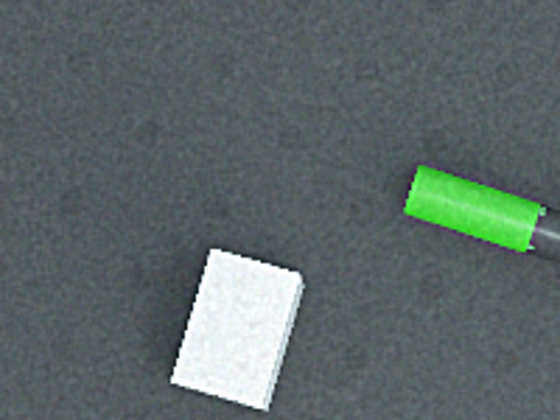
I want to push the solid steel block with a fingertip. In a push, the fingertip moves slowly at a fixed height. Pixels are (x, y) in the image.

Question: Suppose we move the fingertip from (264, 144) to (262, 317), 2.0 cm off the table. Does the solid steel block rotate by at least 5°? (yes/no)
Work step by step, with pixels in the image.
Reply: In the image, it goes mostly down.
The center of mass is at (240, 332).
The push's line passes right of the center of mass.
Pushing down, right of the center of mass, turns it clockwise.
Answer: yes
